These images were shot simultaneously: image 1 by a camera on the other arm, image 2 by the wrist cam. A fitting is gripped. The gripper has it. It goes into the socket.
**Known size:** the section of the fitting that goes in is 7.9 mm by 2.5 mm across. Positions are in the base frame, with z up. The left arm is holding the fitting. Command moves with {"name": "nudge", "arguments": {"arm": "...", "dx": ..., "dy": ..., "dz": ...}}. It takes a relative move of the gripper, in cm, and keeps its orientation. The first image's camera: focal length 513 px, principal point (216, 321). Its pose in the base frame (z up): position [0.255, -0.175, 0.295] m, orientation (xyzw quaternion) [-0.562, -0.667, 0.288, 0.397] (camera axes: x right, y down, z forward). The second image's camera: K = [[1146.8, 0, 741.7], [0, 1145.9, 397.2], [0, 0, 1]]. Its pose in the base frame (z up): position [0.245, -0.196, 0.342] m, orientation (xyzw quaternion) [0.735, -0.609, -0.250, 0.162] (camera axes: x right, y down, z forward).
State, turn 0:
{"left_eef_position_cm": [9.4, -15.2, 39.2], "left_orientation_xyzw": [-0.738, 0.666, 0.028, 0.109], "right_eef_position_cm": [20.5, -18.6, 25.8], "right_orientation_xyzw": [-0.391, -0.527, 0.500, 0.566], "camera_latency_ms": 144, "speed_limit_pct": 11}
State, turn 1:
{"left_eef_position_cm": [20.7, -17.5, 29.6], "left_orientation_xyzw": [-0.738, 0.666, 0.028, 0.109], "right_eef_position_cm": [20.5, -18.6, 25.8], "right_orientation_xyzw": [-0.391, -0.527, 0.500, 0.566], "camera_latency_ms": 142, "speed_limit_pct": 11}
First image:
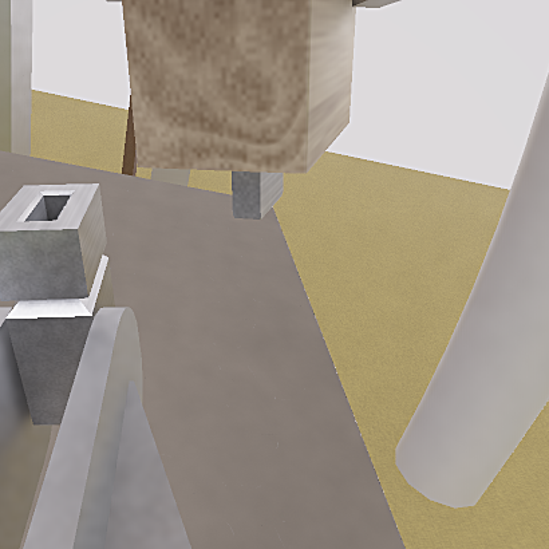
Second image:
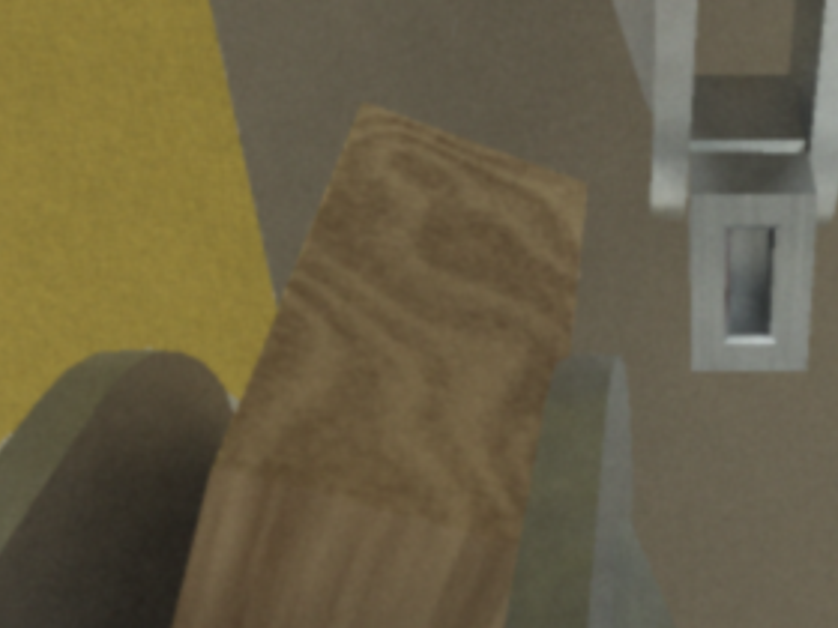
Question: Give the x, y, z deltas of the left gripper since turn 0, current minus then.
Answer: [11.3, -2.3, -9.6]
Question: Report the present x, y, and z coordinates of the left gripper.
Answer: [20.7, -17.5, 29.6]
